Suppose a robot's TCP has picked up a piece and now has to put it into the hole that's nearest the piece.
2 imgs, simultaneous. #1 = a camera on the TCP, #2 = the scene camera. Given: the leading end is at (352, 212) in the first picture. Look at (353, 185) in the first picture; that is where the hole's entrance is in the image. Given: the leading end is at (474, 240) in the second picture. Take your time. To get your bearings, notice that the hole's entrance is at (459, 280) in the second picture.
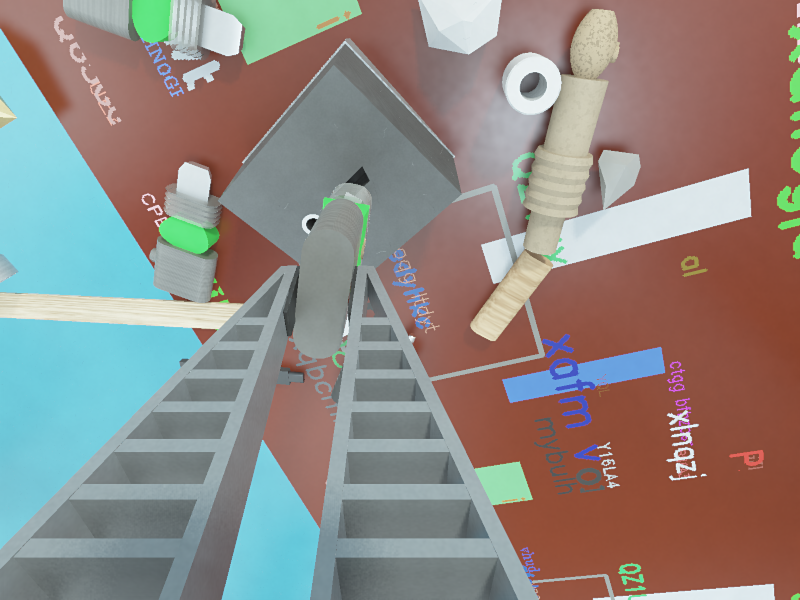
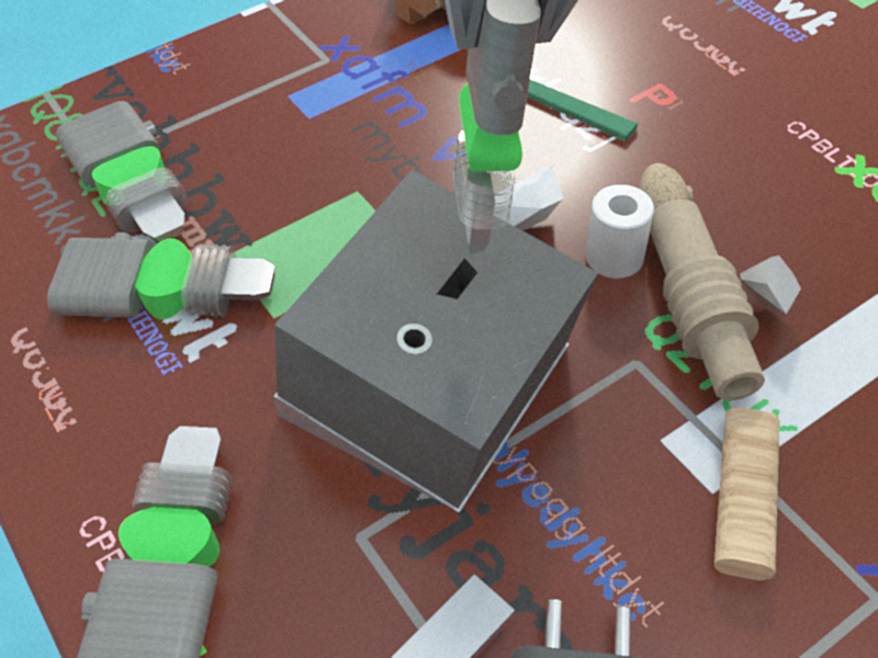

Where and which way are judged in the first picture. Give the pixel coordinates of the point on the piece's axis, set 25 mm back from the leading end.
(345, 232)
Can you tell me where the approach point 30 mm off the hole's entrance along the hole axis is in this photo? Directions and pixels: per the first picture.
(347, 219)
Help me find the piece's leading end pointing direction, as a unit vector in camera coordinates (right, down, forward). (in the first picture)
[0.00, -0.42, 0.91]
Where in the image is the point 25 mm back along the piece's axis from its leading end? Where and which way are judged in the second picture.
(484, 169)
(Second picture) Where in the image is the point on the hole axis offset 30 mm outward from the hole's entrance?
(474, 219)
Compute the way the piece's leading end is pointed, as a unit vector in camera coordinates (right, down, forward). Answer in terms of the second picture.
[-0.07, 0.69, 0.72]
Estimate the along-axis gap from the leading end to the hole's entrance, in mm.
22
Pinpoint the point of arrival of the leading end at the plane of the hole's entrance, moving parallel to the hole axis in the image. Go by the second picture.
(464, 283)
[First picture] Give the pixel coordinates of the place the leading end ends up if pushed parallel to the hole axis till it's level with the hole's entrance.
(356, 188)
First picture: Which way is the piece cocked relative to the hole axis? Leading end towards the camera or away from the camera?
away
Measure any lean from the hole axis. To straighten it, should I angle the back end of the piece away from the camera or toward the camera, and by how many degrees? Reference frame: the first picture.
Away from the camera, 11 degrees
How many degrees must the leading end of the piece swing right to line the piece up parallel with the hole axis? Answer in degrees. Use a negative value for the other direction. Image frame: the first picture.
-3
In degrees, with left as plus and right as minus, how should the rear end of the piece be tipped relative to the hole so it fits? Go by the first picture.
-3°
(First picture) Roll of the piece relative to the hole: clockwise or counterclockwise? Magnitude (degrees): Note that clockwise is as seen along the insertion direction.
35 degrees counterclockwise
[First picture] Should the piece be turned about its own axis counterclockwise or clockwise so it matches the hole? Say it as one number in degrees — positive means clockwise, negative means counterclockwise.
35
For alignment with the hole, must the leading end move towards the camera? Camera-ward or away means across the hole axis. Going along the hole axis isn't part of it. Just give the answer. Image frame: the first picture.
yes
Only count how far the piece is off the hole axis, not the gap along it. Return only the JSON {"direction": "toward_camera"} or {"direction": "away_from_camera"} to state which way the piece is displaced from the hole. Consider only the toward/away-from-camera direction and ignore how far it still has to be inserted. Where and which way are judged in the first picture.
{"direction": "away_from_camera"}
